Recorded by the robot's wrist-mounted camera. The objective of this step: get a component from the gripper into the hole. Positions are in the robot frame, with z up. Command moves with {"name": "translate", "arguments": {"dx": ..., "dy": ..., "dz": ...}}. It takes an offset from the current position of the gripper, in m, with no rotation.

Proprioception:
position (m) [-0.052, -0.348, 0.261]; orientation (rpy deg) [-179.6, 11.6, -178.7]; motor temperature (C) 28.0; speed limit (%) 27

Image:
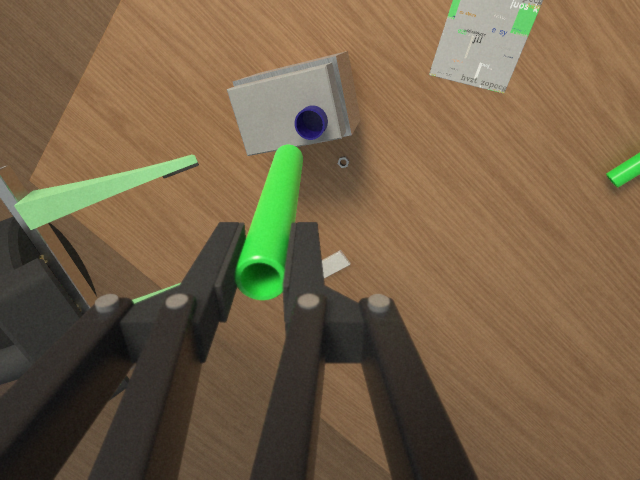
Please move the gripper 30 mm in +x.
{"name": "translate", "arguments": {"dx": 0.030, "dy": 0.000, "dz": 0.000}}
